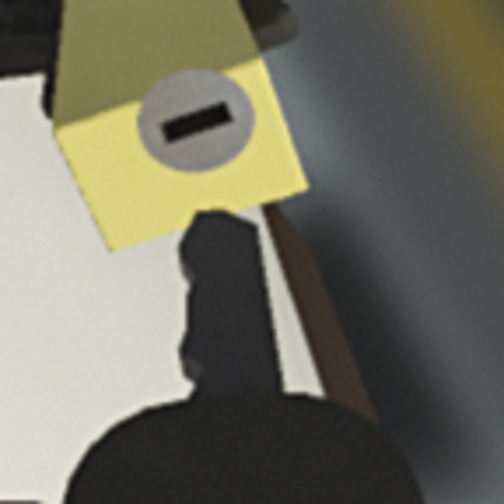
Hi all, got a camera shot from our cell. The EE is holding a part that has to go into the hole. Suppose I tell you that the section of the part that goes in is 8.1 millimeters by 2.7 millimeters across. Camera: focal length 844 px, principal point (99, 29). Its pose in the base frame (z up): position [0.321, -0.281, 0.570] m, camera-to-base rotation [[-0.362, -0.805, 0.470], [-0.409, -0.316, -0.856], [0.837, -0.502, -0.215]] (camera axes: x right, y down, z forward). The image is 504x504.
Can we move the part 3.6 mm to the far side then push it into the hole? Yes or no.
No. Tilt the part's tail end 4° right, pivoting on its tip. Turn it 10° counterclockwise, as seen from its tail end. Then make that move, and slide it straight in.

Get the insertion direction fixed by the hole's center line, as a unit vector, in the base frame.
[0.75, -0.67, 0.00]

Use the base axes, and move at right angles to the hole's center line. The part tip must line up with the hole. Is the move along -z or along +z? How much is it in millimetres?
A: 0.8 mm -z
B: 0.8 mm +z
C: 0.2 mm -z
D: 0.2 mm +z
A

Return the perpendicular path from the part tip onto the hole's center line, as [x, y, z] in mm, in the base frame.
[-2.4, -2.6, -0.8]
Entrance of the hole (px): (195, 122)
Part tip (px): (211, 221)
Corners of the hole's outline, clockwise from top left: (158, 123), (225, 100), (233, 121), (166, 144)
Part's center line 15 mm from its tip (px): (222, 346)
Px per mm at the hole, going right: 8.4
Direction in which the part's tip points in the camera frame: [0.07, -0.42, 0.91]
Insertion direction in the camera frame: [0.00, -0.39, 0.92]
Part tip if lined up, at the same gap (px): (223, 251)
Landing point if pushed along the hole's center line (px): (186, 97)
